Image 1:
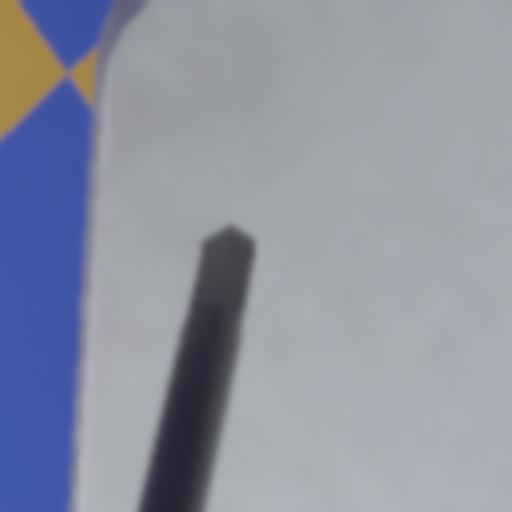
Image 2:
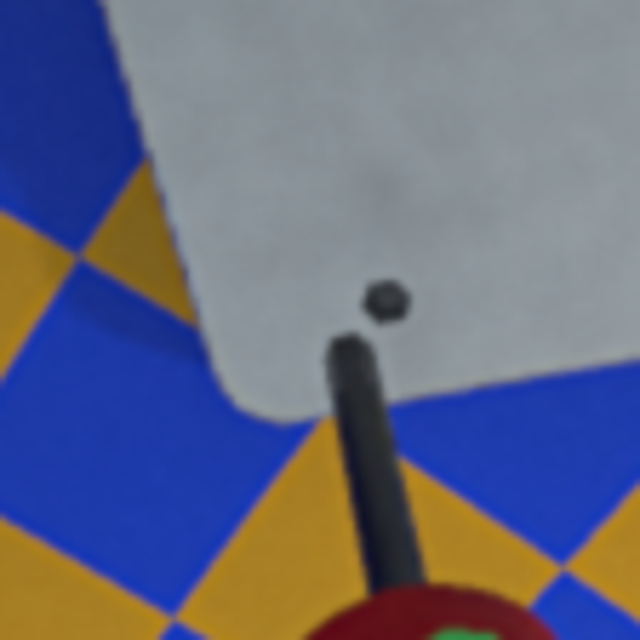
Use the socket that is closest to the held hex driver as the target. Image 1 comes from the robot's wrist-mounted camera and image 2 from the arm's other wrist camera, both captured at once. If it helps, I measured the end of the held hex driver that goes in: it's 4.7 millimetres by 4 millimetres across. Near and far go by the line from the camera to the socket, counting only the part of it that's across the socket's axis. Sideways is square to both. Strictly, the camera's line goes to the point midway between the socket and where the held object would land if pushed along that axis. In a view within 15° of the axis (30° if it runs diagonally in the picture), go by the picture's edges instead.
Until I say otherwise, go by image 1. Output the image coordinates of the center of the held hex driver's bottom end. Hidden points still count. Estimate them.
x=227, y=262
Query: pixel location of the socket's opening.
x=227, y=257
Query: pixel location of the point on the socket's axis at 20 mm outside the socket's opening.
x=255, y=360
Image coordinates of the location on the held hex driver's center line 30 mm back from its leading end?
x=173, y=500
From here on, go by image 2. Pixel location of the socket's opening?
x=386, y=301
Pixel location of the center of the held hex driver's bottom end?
x=348, y=351
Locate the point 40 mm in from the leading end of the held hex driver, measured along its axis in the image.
x=399, y=598
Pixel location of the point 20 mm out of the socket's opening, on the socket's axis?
x=364, y=369
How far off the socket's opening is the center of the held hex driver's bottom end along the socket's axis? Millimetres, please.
9.5 mm
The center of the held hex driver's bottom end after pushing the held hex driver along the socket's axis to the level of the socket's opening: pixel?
x=359, y=320
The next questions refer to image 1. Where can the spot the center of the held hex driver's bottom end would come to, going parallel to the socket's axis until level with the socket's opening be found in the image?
x=215, y=216
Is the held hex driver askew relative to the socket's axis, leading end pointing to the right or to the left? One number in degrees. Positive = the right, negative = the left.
+14
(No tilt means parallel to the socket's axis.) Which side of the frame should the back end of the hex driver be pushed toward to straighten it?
Right
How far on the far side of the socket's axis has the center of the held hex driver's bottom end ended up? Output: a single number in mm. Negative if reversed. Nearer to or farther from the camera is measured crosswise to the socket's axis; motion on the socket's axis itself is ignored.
-3.2
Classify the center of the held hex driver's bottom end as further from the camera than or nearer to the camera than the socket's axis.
Nearer
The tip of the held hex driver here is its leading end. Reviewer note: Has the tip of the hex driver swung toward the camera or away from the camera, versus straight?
The tip has swung 4° toward the camera.
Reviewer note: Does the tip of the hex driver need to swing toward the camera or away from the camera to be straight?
The tip needs to swing 4° away from the camera.
